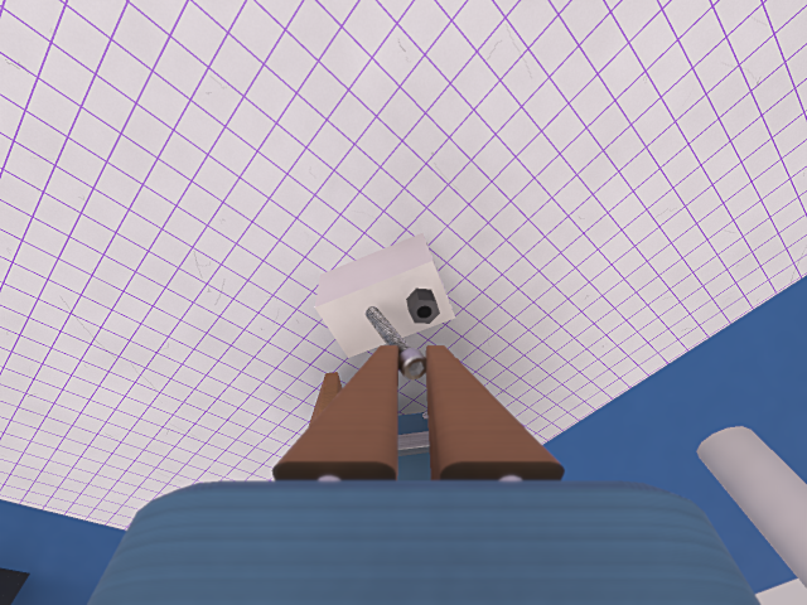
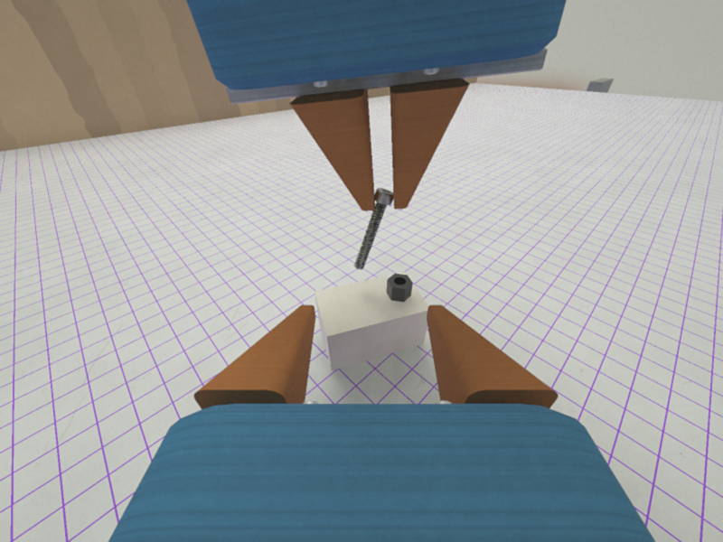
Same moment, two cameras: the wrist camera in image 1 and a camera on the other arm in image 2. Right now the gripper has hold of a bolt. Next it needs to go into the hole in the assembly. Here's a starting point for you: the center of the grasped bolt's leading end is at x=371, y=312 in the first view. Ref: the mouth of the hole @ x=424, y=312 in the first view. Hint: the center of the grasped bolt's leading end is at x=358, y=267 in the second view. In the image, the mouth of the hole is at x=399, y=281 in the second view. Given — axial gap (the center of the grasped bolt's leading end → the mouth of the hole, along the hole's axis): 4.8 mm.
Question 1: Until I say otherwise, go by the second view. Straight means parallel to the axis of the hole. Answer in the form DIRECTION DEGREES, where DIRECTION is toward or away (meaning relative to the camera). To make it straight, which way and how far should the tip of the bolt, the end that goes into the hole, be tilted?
away 9
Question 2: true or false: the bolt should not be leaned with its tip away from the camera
false
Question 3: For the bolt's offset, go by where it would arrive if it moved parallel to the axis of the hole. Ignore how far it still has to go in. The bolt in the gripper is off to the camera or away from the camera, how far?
Away from the camera, 4.8 mm.
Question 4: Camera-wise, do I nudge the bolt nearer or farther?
nearer
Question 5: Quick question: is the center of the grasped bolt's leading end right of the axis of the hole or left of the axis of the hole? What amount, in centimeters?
Left, 2.30 cm
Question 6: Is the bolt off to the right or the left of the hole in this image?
The left
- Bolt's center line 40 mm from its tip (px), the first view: x=410, y=362
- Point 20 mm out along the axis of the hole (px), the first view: x=431, y=341
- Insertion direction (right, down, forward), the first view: [-0.10, -0.55, 0.83]
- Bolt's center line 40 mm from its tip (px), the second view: x=383, y=199
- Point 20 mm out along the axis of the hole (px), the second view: x=403, y=250
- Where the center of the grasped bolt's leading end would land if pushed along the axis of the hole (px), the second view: x=358, y=273
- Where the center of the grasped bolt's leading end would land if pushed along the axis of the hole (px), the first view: x=371, y=305
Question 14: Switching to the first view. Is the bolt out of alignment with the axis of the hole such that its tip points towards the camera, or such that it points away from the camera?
Away
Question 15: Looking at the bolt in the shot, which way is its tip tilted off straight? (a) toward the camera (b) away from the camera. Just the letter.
b
